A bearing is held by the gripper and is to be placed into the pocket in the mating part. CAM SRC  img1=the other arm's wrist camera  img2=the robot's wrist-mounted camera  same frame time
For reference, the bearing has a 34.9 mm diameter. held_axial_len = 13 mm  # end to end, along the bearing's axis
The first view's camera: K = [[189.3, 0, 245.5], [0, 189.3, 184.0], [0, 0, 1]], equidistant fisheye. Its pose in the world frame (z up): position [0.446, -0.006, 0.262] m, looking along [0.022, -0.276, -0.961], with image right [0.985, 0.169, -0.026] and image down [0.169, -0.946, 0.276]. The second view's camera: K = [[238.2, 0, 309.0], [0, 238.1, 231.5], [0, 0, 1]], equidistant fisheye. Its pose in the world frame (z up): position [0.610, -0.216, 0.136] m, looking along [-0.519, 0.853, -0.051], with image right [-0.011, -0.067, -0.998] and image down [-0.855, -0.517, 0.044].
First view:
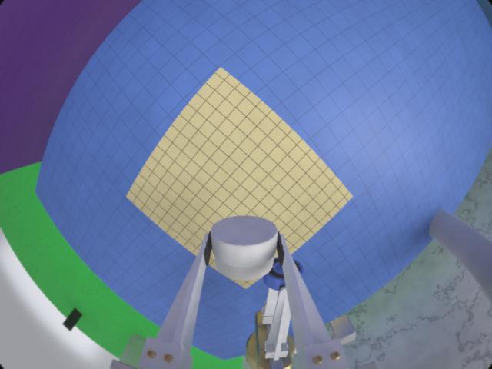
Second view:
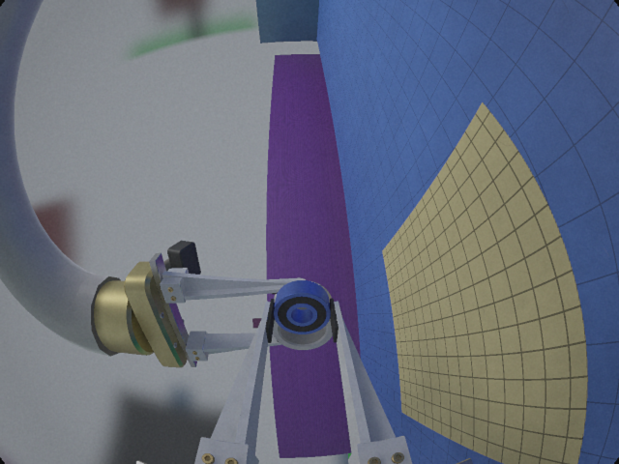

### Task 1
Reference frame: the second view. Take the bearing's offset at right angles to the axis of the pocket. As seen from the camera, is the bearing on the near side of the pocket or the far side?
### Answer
near

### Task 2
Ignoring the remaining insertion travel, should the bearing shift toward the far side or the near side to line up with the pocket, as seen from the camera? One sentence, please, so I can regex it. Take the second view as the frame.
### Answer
It should shift toward the far side.

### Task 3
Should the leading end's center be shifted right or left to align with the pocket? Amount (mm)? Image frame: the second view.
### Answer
0 mm

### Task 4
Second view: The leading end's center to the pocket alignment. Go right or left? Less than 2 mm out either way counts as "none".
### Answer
none
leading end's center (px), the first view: (283, 267)
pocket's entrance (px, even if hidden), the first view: (244, 261)
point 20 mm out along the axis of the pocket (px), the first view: (244, 279)
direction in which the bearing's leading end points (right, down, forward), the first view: [0.01, -0.97, -0.23]
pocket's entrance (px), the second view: (302, 330)
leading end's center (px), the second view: (302, 302)
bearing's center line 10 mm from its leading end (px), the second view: (302, 312)
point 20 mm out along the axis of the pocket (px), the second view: (302, 350)
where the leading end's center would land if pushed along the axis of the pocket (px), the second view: (302, 295)
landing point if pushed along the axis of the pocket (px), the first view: (284, 260)
